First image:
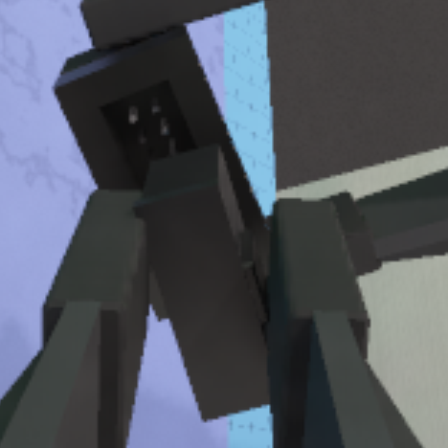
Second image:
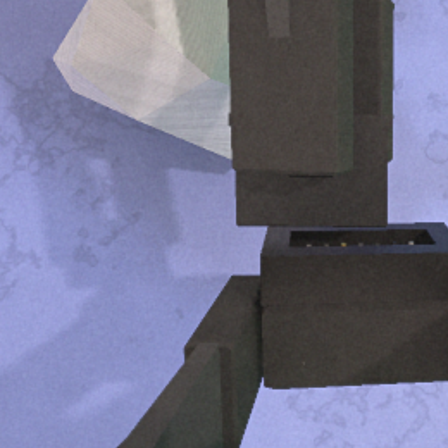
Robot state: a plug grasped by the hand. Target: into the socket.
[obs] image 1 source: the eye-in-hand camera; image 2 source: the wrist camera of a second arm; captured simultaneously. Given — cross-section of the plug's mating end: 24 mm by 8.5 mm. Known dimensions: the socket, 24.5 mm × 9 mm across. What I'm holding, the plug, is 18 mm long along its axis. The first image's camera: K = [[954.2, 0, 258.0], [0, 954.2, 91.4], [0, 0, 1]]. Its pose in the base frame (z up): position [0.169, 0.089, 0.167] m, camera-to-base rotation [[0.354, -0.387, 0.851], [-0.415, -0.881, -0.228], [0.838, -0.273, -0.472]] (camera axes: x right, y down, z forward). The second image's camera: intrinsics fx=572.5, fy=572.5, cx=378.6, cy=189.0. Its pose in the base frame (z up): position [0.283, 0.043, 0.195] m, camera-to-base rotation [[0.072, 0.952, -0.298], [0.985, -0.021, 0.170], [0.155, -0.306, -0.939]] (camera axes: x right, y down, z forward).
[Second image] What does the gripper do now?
Swing the plug's tail end 5.4 degrees to the near side, pivoting on its leading end. Twist it 5.9 degrees counterclockwise, as seen from its tail end. Shift the plug 7.9 mm right and 2.3 mm to the far side. Then guide it straight in.

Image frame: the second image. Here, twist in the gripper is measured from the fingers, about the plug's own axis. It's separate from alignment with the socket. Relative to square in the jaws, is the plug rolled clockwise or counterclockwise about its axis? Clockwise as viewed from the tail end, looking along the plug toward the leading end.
counterclockwise
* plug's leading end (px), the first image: x=212, y=241
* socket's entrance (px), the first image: x=172, y=182
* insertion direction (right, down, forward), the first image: [-0.12, -0.20, 0.97]
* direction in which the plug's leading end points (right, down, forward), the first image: [-0.03, -0.23, 0.97]
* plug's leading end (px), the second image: x=314, y=222
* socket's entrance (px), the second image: x=361, y=237
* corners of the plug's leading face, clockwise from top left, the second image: x=236, y=226, x=247, y=217, x=386, y=218, x=387, y=227
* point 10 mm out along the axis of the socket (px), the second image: x=362, y=180
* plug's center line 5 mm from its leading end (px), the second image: x=314, y=192
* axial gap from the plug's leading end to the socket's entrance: 3.4 mm
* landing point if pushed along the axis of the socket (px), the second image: x=314, y=241
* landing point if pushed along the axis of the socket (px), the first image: x=210, y=232

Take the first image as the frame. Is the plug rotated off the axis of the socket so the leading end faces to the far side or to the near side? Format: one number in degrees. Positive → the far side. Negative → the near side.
-1.2
